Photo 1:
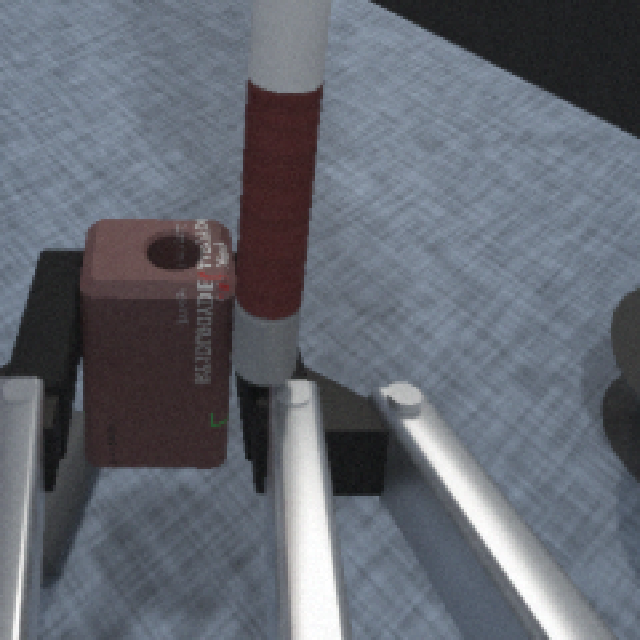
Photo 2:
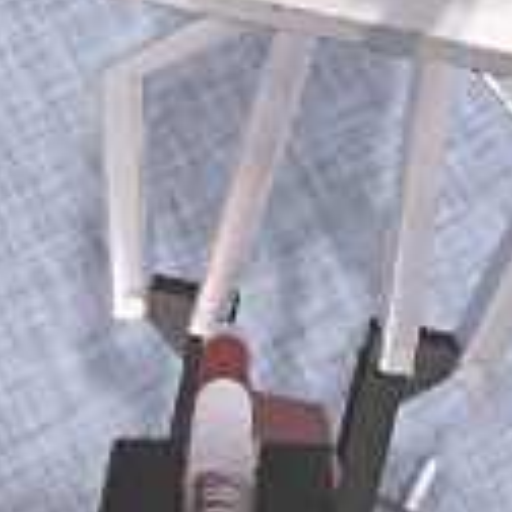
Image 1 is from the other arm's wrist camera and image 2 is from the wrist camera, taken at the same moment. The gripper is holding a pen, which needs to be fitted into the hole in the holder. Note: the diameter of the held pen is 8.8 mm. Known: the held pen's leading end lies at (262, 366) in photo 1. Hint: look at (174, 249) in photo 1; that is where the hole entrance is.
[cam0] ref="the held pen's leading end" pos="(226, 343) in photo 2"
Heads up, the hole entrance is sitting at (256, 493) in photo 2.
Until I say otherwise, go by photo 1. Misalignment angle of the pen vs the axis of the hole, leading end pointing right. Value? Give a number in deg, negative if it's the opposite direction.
0

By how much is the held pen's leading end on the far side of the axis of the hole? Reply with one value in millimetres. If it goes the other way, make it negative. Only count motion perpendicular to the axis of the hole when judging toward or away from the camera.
-27.5

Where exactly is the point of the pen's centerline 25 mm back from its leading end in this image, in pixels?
(274, 213)

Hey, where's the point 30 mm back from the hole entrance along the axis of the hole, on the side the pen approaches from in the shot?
(178, 92)

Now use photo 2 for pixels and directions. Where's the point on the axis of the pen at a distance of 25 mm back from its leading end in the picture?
(224, 375)

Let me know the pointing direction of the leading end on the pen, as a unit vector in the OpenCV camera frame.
[-0.04, -0.05, 1.00]

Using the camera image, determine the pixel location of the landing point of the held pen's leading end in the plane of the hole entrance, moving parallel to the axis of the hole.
(226, 339)

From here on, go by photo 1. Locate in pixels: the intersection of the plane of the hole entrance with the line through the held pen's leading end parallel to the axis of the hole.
(261, 383)

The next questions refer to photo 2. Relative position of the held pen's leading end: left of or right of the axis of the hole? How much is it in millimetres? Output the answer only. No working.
5.6 mm left

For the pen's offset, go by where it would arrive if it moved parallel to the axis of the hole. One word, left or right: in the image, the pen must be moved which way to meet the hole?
right
